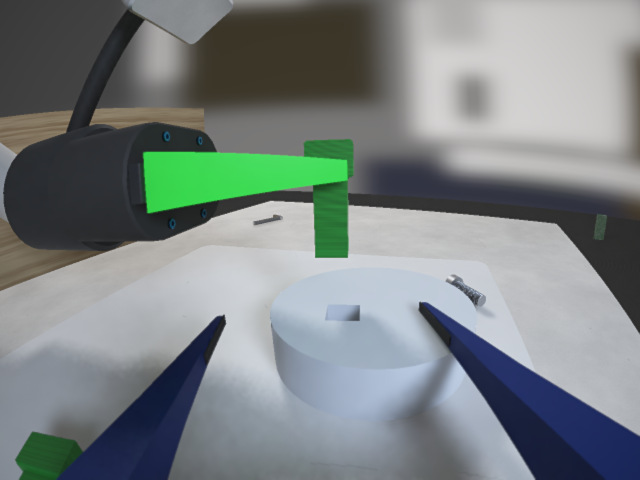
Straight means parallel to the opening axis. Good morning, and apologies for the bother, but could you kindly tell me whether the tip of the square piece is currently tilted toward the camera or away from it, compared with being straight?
Toward

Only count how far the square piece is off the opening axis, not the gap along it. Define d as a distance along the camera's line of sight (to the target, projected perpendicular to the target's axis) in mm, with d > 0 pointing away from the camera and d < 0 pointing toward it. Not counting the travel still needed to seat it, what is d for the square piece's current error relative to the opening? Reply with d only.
15.9

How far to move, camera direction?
15.9 mm toward the camera.

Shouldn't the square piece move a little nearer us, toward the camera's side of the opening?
Yes

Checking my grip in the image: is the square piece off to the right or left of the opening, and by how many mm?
Left, 4.3 mm

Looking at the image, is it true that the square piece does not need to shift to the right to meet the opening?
No
